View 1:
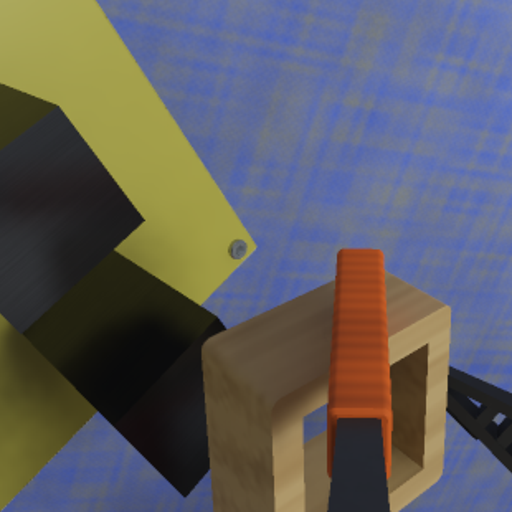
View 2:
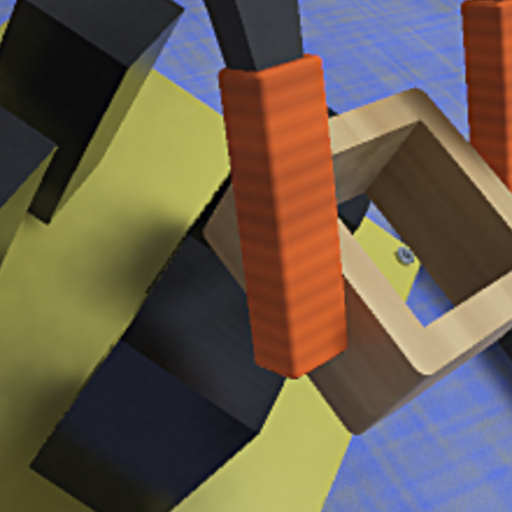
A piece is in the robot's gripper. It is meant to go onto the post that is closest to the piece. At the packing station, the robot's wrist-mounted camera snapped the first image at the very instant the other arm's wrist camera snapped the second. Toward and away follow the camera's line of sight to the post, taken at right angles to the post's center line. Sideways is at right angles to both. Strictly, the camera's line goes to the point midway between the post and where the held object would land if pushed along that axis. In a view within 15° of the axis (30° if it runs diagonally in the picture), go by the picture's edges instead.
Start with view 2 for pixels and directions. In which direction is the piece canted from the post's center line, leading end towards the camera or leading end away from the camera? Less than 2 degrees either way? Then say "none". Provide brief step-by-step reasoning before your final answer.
Leading end at (360,284)
10 mm back along its center line: (394,247)
If it were straight, that would be at (398,247)
The difference has a component of 3.1 px towards the camera
At about 4.61 px/mm, that's 3.1 / 4.61 = 0.7 mm
Its tail end leans asin(0.7 / 10) = 4° that way, so its leading end points away from the camera
=> away

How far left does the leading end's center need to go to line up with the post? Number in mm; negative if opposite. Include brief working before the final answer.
Leading end at (360,284), post at (222,330)
Gap along the axis ≈ 19.6 mm
Pushed straight on, it lands at (295,349)
Its miss has a component of 66.2 px right
Scale that way ≈ 6.39 px/mm
Offset = 66.2 / 6.39 = 10.4 mm
=> 10.4

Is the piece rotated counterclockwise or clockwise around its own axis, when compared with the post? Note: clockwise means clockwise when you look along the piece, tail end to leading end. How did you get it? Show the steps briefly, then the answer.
Across its leading end, its midline runs from (287,191) to (435,383)
Matched to the post, that would run from (256,217) to (460,350)
So it's rolled about 27° clockwise
=> clockwise

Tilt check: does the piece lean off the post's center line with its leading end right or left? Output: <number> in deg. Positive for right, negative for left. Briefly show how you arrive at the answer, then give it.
Leading end at (360,284)
10 mm back along its center line: (394,247)
If it were straight, that would be at (398,247)
The difference has a component of 3.4 px left
At about 7.29 px/mm, that's 3.4 / 7.29 = 0.5 mm
Its tail end leans asin(0.5 / 10) = 3° that way, so its leading end points right
=> 3
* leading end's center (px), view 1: (297,387)
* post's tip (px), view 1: (201,408)
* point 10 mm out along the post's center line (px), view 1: (231,433)
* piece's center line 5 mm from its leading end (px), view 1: (316,402)
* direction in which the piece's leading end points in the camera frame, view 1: [-0.66, -0.24, 0.71]
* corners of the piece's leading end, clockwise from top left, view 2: (197,230), (365,158), (504,334), (352,440)
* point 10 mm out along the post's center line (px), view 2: (251,296)
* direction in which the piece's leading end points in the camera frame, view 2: [-0.32, 0.50, 0.80]
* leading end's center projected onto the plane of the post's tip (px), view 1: (232,343)

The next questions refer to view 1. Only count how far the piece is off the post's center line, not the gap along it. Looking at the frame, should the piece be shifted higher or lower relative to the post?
Lower
